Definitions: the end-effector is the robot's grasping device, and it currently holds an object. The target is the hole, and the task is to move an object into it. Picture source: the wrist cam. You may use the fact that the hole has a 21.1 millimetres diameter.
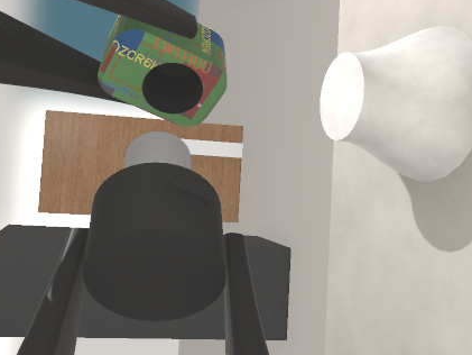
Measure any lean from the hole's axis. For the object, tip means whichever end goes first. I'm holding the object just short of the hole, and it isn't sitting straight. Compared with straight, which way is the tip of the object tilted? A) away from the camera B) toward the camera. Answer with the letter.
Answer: A
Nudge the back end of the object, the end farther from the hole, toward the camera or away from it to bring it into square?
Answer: Away from it
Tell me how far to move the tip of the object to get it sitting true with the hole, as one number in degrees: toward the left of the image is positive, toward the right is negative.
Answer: -2.3°
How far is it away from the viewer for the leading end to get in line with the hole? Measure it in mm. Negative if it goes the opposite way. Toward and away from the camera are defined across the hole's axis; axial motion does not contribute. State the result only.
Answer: -8
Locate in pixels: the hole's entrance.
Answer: (172, 89)
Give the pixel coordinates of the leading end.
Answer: (158, 156)
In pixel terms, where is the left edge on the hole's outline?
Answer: (142, 86)
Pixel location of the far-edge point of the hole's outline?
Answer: (170, 113)
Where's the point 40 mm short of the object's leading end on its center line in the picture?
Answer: (155, 254)
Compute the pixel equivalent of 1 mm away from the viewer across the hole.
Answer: 2.4
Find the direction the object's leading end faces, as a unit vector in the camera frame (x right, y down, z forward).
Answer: [0.01, -0.61, 0.80]
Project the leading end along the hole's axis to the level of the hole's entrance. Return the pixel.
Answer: (163, 106)
